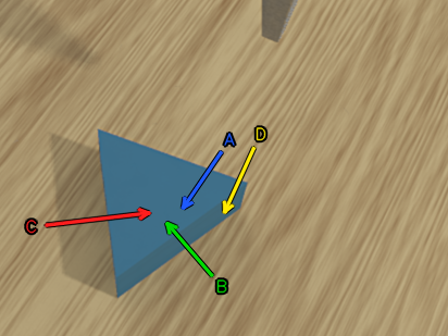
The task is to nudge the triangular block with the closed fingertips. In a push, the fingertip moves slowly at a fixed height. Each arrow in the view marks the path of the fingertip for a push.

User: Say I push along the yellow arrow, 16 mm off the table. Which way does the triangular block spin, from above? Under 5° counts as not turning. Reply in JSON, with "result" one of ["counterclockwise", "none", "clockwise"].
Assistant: {"result": "clockwise"}
